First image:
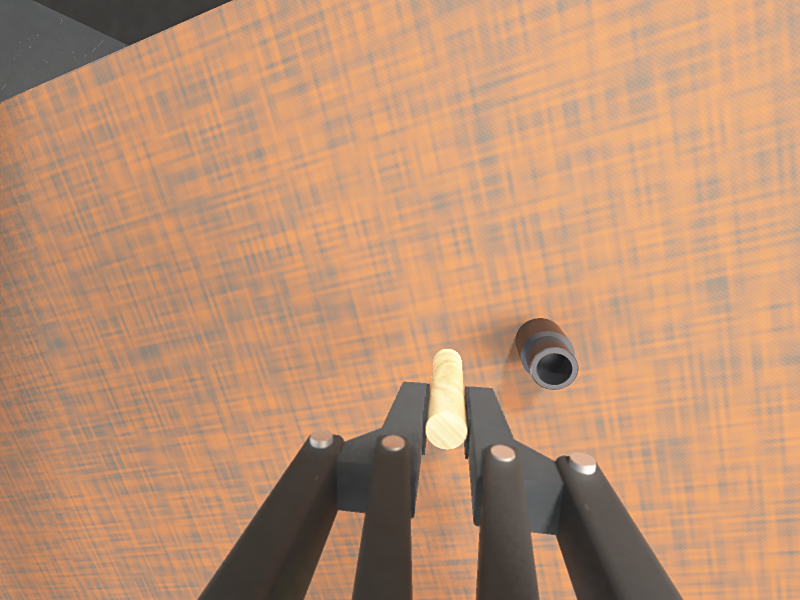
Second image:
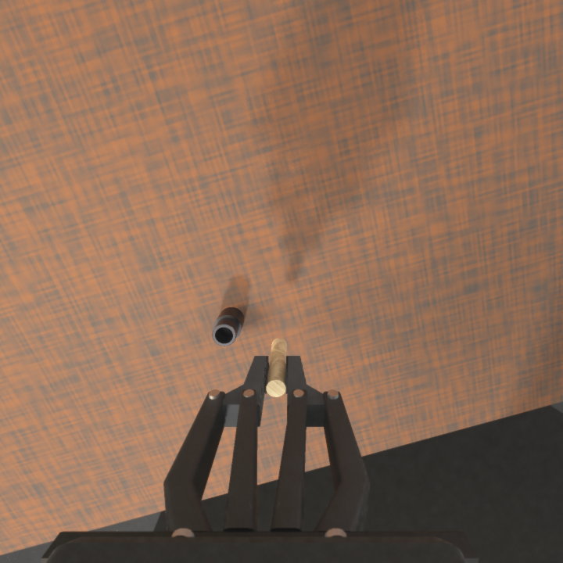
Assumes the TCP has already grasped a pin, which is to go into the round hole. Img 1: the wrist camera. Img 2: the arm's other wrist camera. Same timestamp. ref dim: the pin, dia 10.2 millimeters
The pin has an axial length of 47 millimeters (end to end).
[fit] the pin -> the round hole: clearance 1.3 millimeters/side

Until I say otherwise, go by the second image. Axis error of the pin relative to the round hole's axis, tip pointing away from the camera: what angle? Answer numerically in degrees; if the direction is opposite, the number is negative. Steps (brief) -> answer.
Tip at (279, 344)
30 mm back along its center line: (277, 369)
If it were straight, that would be at (279, 368)
The difference has a component of 1.6 px further from the camera
At about 1.58 px/mm, that's 1.6 / 1.58 = 1.0 mm
Its tail end leans asin(1.0 / 30) = 2° that way, so its tip points nearer to the camera
Answer: -2
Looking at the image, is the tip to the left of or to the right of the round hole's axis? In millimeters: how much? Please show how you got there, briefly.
Tip at (279, 344), round hole at (224, 335)
Gap along the axis ≈ 9.8 mm
Pushed straight in, it lands at (279, 338)
Its miss has a component of 54.4 px to the right
Scale that way ≈ 1.39 px/mm
Offset = 54.4 / 1.39 = 39.1 mm
Answer: 39.1 mm right
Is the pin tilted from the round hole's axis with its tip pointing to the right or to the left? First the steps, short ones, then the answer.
Tip at (279, 344)
30 mm back along its center line: (277, 369)
If it were straight, that would be at (279, 368)
The difference has a component of 2.2 px to the left
At about 1.72 px/mm, that's 2.2 / 1.72 = 1.3 mm
Its tail end leans asin(1.3 / 30) = 2° that way, so its tip points to the right
Answer: right
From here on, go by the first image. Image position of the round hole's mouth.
(554, 369)
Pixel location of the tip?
(447, 362)
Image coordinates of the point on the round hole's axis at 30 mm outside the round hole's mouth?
(575, 409)
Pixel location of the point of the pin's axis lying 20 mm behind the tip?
(447, 385)
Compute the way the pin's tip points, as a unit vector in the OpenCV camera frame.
[0.12, -0.21, 0.97]
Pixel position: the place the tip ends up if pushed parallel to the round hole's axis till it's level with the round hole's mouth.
(448, 352)
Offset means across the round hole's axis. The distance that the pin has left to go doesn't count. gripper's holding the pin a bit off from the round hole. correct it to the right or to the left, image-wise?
to the right
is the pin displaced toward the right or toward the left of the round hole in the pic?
toward the left
